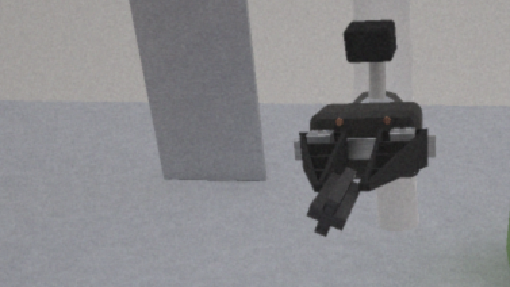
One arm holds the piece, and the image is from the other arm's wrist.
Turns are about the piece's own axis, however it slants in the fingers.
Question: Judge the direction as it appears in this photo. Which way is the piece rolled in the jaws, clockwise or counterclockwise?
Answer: clockwise

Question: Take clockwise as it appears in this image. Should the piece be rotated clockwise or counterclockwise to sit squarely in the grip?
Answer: counterclockwise
